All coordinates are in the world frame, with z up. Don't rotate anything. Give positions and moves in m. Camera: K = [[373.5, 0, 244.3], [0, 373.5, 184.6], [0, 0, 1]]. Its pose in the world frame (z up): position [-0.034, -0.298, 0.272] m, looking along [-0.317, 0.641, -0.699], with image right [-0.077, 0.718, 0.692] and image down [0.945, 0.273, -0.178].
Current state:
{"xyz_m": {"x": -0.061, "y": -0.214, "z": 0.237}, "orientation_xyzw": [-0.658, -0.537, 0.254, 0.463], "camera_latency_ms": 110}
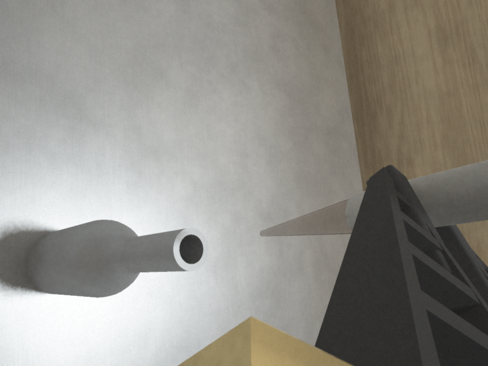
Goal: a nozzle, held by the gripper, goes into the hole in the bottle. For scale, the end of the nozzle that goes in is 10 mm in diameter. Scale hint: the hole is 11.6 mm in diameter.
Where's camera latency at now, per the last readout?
110 ms
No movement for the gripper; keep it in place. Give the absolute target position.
{"x": -0.061, "y": -0.214, "z": 0.237}
